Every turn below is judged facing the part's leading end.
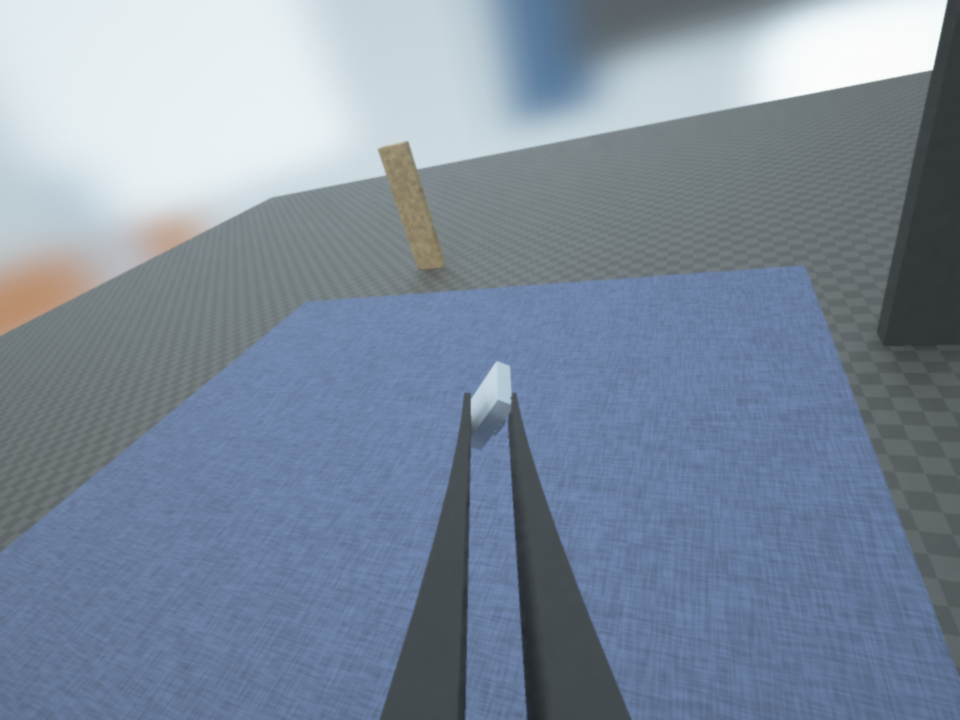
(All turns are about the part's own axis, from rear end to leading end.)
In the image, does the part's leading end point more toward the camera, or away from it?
Away
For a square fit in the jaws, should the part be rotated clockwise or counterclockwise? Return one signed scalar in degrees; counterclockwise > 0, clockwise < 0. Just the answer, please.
-26
